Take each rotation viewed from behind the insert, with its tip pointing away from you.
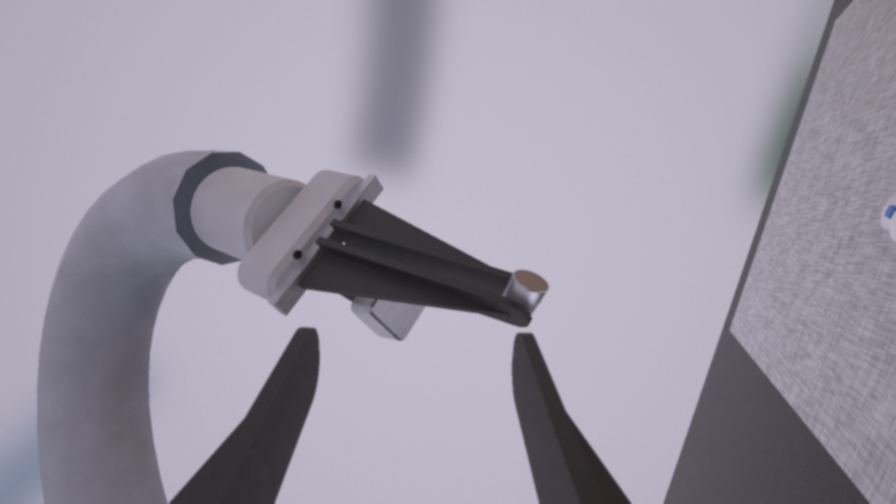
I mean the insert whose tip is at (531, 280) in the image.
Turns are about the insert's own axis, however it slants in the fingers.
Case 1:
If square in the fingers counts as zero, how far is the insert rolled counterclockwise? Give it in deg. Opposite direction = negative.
-4
